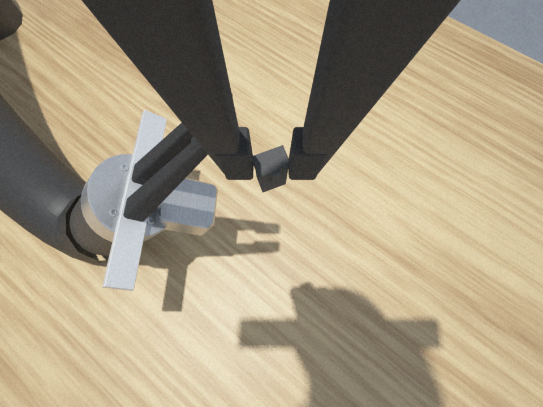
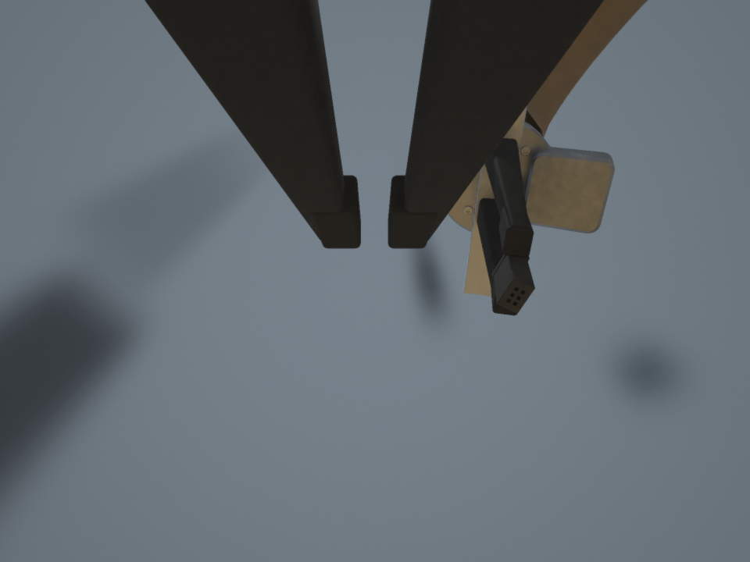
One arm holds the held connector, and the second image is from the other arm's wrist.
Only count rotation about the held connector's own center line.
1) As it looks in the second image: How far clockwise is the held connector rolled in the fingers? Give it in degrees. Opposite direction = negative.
21

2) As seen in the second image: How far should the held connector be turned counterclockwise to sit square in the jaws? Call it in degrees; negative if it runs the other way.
21

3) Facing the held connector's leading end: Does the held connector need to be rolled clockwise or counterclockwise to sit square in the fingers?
Counterclockwise

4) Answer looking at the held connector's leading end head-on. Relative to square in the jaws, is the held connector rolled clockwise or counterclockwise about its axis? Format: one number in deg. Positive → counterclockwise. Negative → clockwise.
-21
